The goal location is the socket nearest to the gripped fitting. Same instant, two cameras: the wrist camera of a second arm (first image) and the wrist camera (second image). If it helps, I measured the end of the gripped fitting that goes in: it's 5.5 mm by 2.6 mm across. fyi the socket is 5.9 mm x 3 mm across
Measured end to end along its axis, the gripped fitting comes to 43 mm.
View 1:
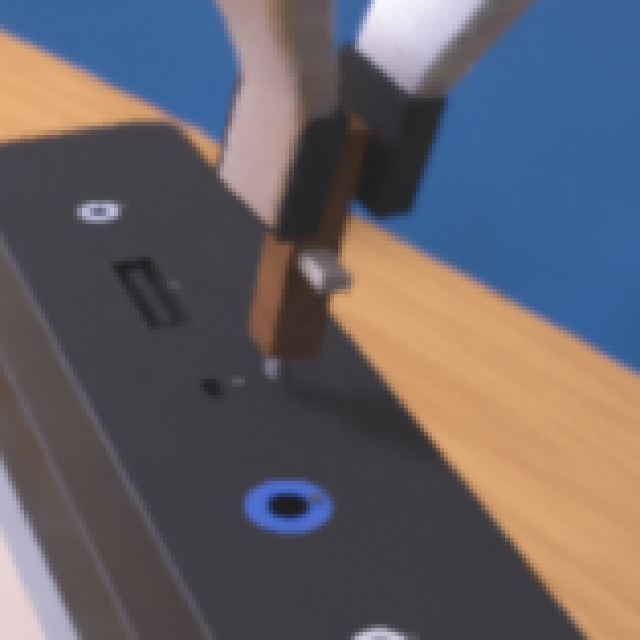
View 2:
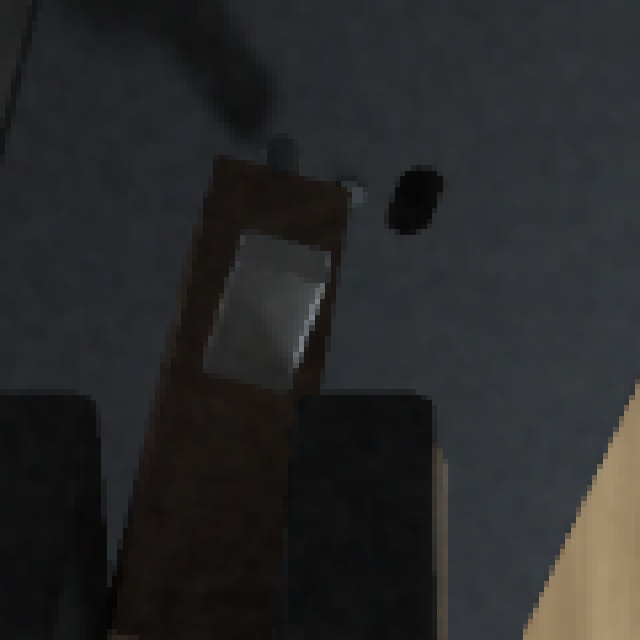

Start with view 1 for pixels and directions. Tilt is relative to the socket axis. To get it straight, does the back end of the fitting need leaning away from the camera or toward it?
Toward the camera

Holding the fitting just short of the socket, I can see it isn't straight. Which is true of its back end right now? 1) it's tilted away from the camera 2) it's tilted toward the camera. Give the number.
1

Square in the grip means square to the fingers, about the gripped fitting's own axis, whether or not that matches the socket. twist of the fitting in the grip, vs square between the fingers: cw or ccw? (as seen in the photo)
cw

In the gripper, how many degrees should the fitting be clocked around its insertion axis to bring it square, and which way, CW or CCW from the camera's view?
16° CCW

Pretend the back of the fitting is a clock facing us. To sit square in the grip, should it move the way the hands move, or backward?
It should move backward, 16°.

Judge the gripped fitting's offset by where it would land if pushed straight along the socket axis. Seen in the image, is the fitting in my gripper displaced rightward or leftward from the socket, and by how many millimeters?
Rightward, 9.8 mm

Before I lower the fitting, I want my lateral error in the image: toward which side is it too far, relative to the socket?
The right.

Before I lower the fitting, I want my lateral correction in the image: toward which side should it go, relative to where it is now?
The left.

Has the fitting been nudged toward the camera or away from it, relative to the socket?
Away from it

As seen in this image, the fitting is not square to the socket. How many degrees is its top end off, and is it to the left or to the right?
8 degrees, to the right

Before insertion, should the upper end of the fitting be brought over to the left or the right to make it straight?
left

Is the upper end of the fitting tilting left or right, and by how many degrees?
Right, 8 degrees
